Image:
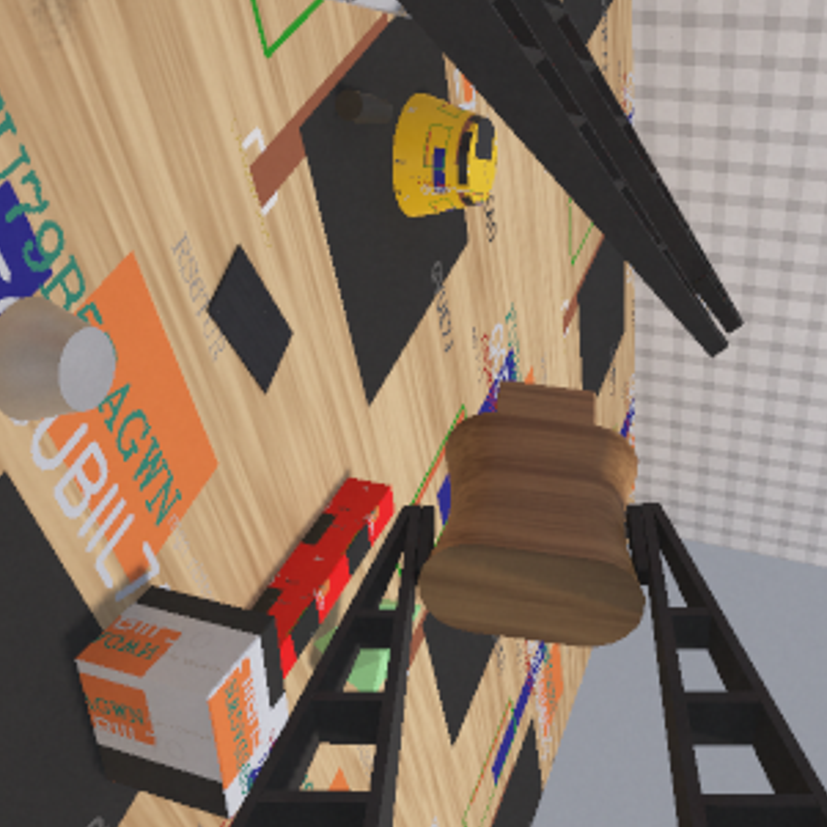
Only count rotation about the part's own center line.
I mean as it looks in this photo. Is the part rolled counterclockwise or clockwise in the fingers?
clockwise

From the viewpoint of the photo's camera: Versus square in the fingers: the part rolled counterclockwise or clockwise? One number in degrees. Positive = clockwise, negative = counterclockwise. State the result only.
+8
